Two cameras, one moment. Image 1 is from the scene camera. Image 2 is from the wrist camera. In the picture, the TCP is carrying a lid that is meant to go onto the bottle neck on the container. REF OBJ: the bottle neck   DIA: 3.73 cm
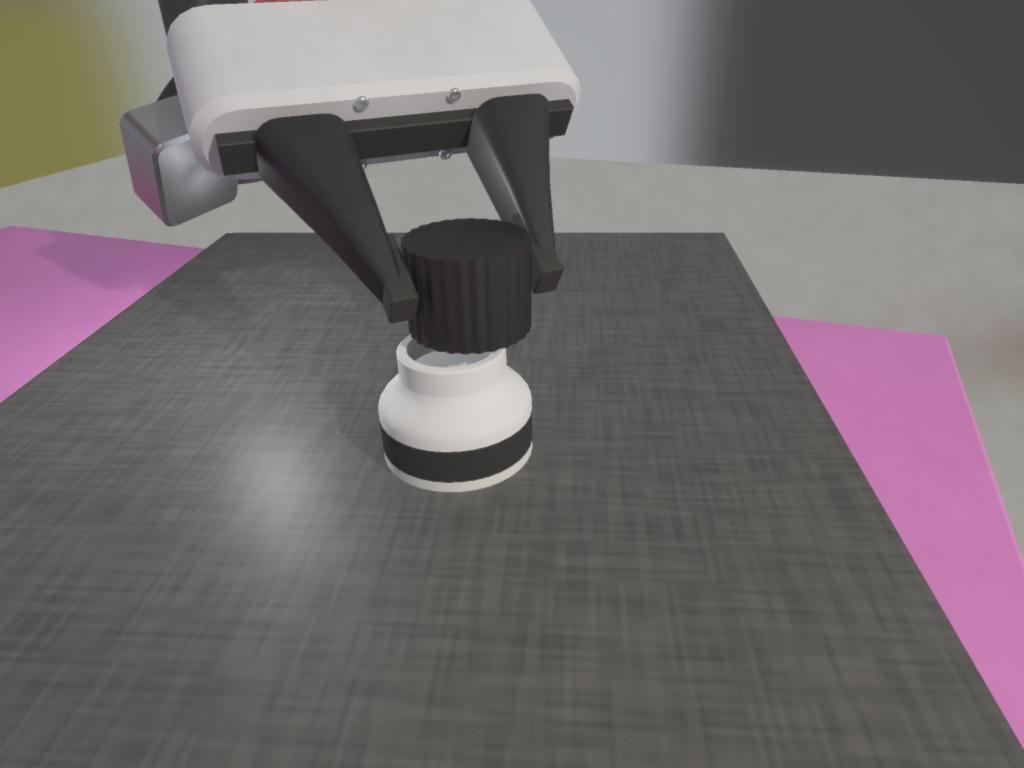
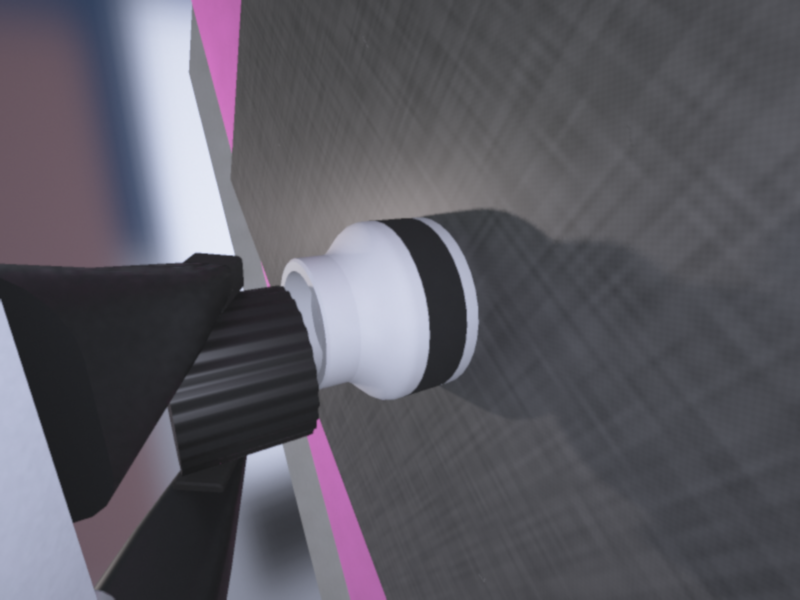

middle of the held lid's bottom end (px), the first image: x=470, y=325
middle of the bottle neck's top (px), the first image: x=451, y=345
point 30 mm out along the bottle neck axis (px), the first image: x=444, y=262
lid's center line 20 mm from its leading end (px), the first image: x=467, y=271
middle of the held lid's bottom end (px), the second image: x=291, y=360
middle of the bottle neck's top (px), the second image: x=301, y=325
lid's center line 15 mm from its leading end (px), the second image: x=235, y=373
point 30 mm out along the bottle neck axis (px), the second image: x=184, y=347
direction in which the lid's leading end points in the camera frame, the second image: [0.85, -0.16, 0.50]
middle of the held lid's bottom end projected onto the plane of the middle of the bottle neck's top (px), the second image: x=305, y=356
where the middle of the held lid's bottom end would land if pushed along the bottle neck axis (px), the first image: x=471, y=336

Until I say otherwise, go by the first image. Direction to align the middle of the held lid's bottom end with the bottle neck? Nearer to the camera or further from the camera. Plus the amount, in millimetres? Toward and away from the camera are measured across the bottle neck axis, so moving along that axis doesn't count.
5.9 mm nearer

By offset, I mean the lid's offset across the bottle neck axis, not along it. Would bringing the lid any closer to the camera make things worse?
No

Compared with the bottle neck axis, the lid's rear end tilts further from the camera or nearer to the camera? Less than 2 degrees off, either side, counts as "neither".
neither

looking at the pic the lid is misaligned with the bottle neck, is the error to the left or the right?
to the right

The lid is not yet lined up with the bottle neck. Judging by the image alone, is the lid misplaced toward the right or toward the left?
Toward the right

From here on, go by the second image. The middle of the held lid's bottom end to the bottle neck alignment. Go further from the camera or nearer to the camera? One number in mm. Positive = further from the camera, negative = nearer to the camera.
-1.7

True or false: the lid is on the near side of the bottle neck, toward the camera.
False
